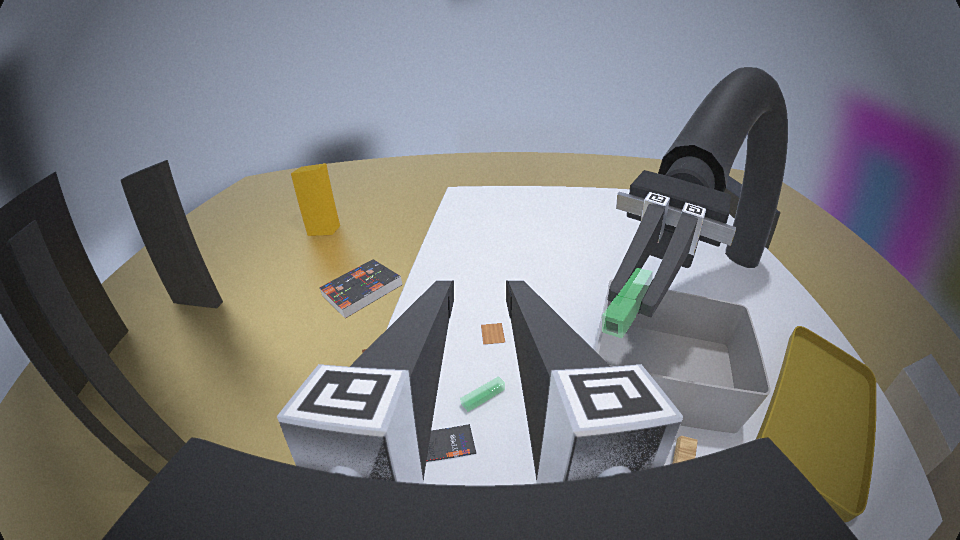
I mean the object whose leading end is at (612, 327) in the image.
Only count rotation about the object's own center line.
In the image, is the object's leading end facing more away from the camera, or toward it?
toward

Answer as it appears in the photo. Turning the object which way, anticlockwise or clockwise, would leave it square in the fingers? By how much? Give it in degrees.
clockwise, 11°
